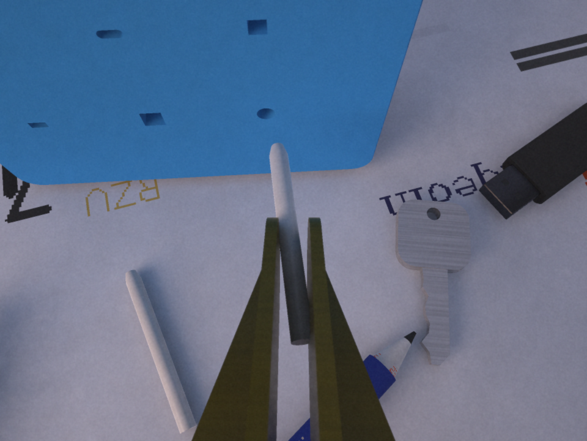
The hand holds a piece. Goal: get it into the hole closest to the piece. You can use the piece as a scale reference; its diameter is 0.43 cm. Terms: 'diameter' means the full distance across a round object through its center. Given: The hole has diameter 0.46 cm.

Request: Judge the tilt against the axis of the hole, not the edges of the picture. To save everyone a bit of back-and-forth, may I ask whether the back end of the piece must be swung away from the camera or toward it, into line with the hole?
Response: Away

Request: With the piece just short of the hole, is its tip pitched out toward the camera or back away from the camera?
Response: Back away from the camera

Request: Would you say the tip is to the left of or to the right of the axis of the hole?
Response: right

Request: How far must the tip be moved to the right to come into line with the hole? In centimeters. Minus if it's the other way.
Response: -0.2

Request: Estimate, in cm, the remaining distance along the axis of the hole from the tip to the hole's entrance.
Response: 1.1 cm

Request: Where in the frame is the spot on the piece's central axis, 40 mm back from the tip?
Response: (298, 314)

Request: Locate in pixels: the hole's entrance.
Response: (266, 113)

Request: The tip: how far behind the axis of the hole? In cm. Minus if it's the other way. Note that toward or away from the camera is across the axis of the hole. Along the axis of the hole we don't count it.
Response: -0.3

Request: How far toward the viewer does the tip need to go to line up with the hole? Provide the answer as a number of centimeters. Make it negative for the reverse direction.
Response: -0.3

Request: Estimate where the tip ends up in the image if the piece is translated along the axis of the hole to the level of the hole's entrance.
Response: (275, 106)

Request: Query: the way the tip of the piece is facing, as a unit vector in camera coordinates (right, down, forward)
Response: [-0.12, -0.87, 0.48]

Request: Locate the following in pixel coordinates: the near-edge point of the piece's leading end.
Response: (277, 142)

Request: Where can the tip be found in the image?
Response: (277, 146)

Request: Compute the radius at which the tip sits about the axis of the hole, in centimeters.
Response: 0.4 cm
